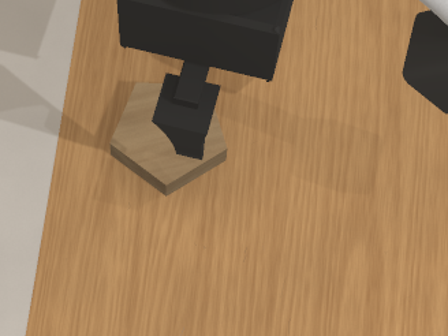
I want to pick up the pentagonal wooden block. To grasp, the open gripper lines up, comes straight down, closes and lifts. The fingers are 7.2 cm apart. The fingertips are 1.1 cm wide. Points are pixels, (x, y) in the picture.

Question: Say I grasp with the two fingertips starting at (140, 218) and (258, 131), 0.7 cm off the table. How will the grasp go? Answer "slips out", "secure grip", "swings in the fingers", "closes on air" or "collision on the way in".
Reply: secure grip
